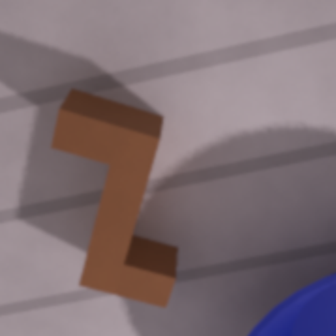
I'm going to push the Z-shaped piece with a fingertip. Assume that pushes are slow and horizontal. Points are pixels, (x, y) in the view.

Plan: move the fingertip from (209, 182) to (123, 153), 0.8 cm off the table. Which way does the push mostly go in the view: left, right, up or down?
left

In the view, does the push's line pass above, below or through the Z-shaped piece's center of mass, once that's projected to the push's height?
Above it

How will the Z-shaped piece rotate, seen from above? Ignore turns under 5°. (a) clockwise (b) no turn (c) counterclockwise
c
